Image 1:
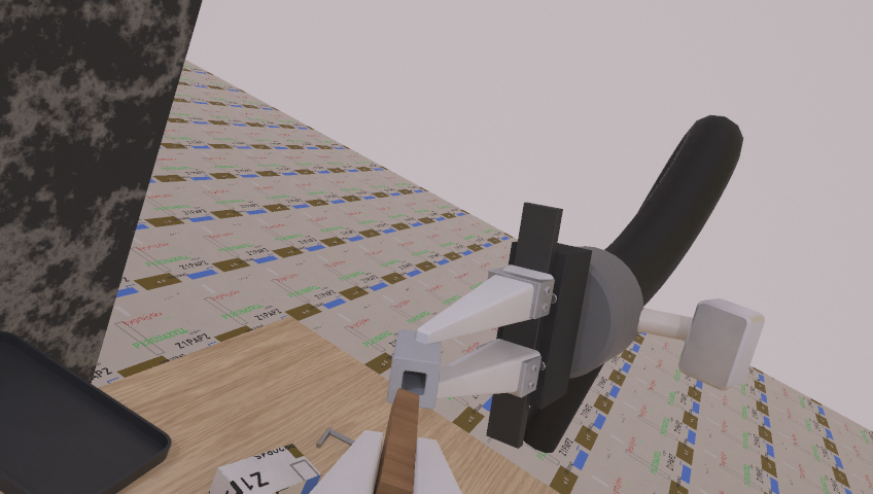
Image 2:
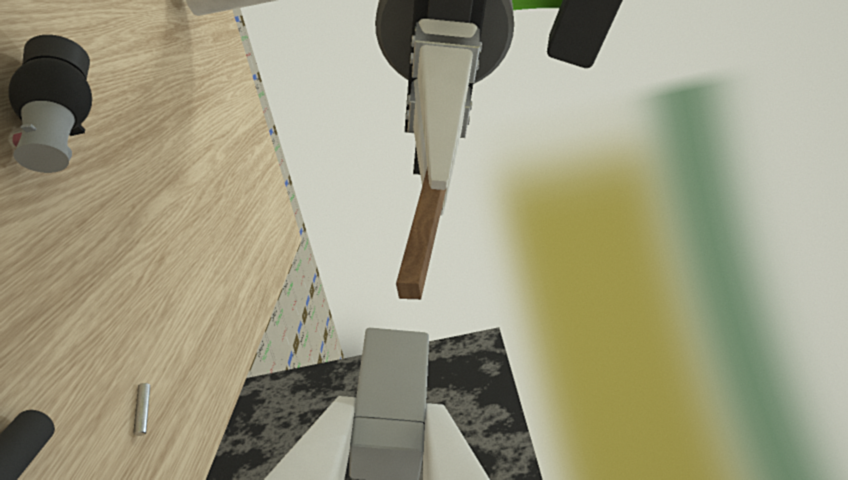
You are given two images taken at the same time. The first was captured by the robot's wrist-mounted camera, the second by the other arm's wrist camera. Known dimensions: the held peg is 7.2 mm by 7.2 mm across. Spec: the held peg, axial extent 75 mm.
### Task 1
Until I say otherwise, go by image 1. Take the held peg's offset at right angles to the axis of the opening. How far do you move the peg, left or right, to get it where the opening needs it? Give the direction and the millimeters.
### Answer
1.9 mm right
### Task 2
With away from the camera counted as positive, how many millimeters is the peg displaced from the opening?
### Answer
-2.3 mm
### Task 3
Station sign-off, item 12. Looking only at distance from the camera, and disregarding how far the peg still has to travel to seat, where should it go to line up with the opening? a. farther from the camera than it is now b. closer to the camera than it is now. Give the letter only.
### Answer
a
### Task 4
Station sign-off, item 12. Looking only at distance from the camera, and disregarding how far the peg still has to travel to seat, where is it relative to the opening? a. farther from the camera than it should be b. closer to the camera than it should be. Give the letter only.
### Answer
b
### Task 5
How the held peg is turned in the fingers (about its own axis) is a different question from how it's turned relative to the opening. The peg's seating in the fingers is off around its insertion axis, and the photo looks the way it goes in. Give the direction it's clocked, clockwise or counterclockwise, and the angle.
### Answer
clockwise, 12°
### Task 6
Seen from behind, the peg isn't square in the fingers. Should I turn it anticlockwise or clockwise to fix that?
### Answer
anticlockwise
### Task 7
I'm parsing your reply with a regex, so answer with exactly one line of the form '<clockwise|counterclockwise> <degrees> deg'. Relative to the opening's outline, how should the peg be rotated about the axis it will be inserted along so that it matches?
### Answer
counterclockwise 12 deg
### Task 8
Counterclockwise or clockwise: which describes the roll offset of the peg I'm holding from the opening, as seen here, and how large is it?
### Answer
Clockwise, 12°.
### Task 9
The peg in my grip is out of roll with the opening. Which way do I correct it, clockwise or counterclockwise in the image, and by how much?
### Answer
Counterclockwise, by 12°.
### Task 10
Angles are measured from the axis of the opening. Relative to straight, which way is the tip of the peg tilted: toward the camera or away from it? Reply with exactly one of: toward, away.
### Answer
away
